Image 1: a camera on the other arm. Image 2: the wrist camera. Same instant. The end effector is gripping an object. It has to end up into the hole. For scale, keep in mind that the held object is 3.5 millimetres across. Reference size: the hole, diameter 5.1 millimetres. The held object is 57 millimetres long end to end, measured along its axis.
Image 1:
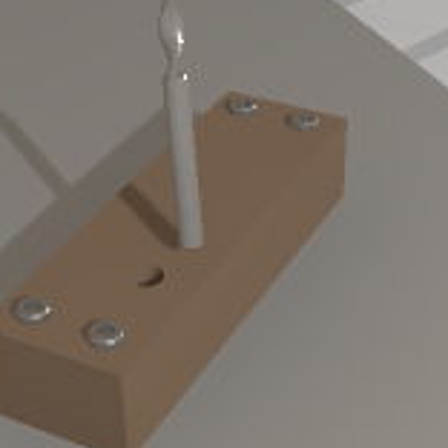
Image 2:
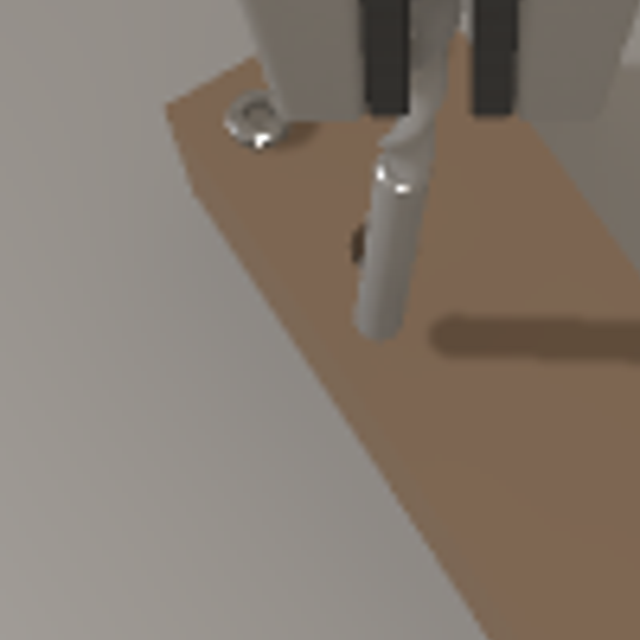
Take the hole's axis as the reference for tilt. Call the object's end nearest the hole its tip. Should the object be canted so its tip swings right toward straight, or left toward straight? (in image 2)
Right
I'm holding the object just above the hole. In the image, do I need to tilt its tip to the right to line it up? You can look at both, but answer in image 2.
Yes
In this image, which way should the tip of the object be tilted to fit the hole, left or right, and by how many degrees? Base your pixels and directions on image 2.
Right, 7.5 degrees
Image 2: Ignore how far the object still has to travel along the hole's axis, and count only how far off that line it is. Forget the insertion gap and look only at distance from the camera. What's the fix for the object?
Move it away from the camera.
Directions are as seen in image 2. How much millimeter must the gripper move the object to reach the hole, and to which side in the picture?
1 mm to the right
